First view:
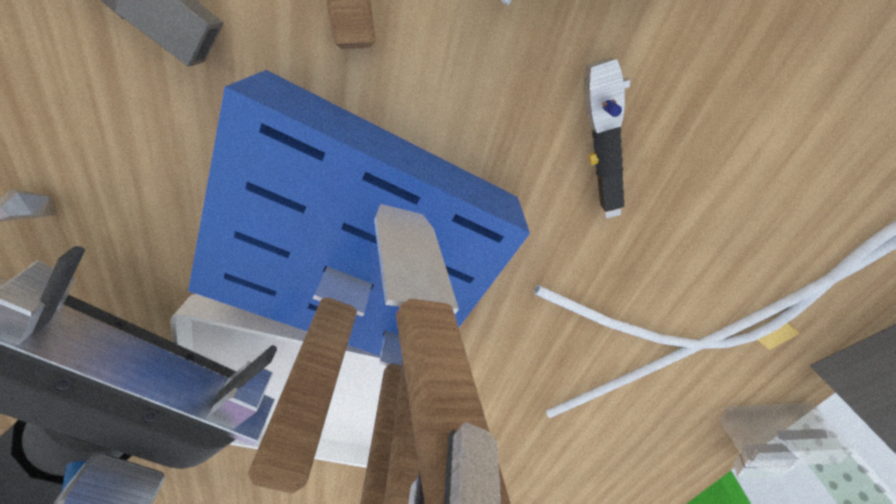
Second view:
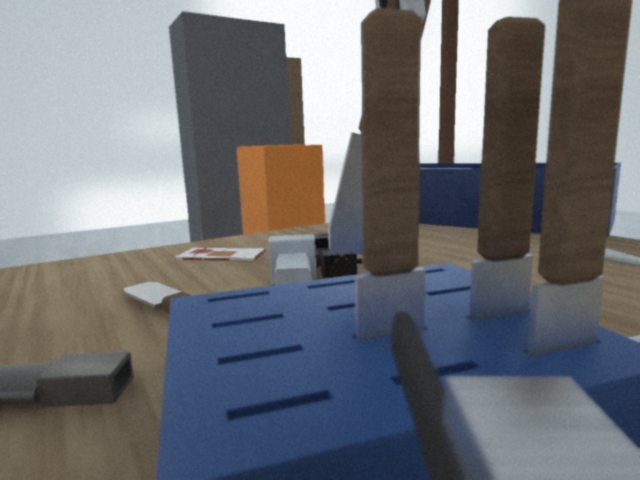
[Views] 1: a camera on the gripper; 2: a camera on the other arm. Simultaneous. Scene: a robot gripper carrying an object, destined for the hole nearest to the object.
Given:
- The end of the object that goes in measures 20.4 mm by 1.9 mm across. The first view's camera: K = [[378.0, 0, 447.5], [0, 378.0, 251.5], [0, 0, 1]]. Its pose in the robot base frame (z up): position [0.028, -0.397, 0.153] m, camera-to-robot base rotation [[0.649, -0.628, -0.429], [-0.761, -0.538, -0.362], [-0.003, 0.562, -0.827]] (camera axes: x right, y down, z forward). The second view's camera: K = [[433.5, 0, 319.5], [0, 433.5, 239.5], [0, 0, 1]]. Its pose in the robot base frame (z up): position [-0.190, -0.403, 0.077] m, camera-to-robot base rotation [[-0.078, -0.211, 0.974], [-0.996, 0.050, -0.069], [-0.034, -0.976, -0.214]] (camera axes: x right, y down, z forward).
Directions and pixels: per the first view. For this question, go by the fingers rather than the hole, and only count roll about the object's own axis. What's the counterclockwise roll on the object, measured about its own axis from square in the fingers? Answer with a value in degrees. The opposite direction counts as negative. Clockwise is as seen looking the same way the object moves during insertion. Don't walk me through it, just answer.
4

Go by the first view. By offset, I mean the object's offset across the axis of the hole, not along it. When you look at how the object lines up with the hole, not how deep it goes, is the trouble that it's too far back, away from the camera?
Yes

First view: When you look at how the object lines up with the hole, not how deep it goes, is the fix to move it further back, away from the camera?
No

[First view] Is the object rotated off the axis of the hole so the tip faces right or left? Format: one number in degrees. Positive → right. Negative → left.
-15

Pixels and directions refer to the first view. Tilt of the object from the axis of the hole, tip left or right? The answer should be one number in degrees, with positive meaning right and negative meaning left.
-15

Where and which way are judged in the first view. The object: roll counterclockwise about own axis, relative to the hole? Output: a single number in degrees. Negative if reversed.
3

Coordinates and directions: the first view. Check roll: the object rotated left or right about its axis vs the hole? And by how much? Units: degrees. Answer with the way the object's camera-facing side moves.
Left, 3 degrees

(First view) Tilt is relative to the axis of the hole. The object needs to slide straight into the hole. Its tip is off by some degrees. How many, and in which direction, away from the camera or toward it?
4 degrees, toward the camera.

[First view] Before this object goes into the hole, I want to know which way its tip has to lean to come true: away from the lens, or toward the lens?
Away from the lens
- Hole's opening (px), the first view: (391, 188)
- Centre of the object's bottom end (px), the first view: (401, 210)
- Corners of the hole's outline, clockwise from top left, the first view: (365, 171), (420, 197), (416, 205), (361, 179)
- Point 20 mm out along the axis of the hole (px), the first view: (383, 214)
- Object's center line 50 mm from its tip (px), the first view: (427, 325)
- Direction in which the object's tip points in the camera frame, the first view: [-0.22, -0.66, 0.72]
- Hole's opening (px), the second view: (335, 283)
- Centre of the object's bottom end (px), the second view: (348, 252)
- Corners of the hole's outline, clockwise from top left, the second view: (306, 286), (360, 279), (363, 281), (309, 288)
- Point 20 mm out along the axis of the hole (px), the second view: (334, 233)
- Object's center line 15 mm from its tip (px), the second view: (357, 214)
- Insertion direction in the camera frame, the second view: [0.03, 0.98, 0.21]
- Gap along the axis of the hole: 12 mm
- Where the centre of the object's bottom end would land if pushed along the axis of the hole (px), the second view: (348, 282)
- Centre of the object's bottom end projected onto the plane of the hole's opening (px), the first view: (405, 195)
